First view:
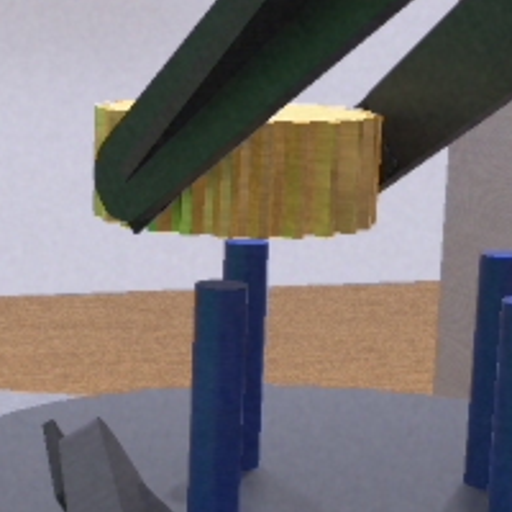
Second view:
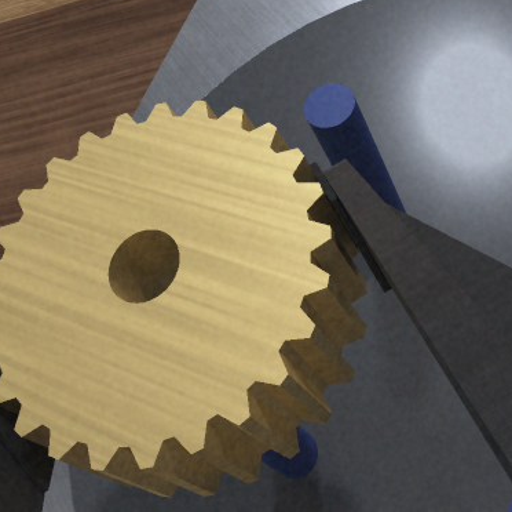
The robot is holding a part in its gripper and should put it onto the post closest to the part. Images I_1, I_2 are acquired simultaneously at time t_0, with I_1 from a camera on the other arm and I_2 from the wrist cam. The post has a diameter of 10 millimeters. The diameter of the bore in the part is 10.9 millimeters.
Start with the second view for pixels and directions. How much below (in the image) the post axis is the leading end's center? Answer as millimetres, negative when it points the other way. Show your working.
Leading end at (200, 314), post at (201, 384)
Gap along the axis ≈ 11.7 mm
Pushed straight on, it lands at (227, 338)
Its miss has a component of 43.5 px up in the image
Scale that way ≈ 5.91 px/mm
Offset = 43.5 / 5.91 = 7.4 mm
=> -7.4
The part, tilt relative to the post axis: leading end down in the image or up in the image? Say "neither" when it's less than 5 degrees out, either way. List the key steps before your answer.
Leading end at (200, 314)
20 mm back along its center line: (144, 266)
If it were straight, that would be at (144, 264)
The difference has a component of 1.9 px down in the image
At about 6.68 px/mm, that's 1.9 / 6.68 = 0.3 mm
Its rear end leans asin(0.3 / 20) = 1° that way, so its leading end points up in the image
=> neither
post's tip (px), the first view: (221, 284)
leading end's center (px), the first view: (232, 216)
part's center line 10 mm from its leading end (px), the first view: (235, 163)
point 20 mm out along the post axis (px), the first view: (225, 177)
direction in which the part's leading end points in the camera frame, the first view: [-0.03, 0.98, 0.20]
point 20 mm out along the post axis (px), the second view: (148, 346)
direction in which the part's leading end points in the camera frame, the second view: [0.33, 0.50, 0.80]
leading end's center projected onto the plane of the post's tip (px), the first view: (230, 276)
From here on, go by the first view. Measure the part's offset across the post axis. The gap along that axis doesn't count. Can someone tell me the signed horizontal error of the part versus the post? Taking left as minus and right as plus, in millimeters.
+1.6 mm
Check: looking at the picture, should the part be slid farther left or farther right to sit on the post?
Farther left
